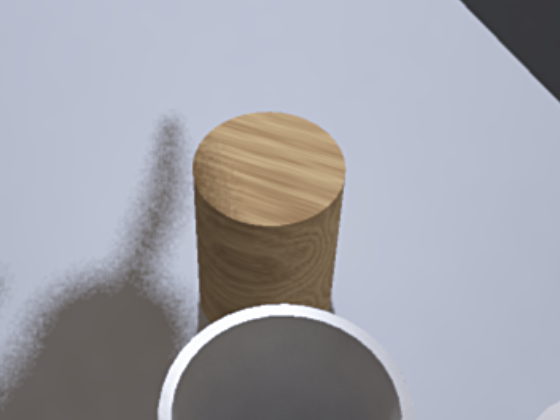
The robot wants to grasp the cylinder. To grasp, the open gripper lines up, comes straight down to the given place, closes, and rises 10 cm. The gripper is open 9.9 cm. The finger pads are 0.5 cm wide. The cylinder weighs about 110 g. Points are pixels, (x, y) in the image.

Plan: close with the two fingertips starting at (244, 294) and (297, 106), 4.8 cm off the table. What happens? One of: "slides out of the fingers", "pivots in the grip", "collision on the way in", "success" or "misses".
success
